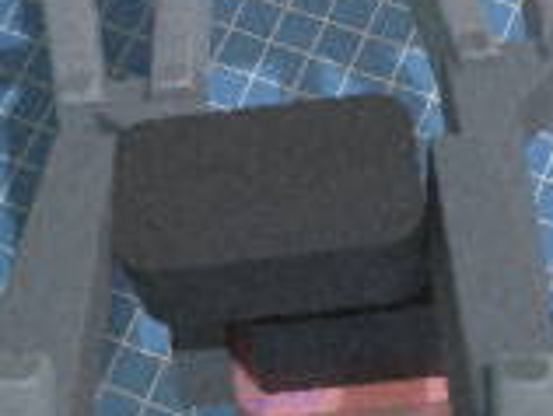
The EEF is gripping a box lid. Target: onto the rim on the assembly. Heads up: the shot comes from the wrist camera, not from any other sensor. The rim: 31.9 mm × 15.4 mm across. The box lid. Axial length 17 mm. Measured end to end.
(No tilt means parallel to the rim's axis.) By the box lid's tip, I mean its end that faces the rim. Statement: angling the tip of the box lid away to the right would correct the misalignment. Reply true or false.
false
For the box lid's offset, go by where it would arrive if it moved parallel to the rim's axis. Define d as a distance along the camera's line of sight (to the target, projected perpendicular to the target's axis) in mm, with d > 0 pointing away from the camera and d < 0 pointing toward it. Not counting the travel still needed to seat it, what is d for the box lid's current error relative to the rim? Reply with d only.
-1
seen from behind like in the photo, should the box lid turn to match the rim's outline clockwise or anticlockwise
anticlockwise
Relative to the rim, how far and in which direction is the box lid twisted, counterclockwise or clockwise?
It's twisted 2° clockwise.
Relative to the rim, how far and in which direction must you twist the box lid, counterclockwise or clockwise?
Twist it 2° counterclockwise.
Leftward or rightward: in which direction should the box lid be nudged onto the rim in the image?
Rightward
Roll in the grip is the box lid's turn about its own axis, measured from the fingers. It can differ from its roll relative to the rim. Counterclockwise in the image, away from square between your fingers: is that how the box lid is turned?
Yes
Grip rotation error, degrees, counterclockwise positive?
+4°
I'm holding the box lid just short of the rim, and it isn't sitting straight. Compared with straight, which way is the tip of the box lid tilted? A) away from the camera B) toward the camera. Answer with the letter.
A
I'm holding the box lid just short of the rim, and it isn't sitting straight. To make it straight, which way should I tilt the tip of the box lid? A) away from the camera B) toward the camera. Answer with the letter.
B
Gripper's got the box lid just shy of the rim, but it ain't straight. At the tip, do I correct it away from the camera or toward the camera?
Toward
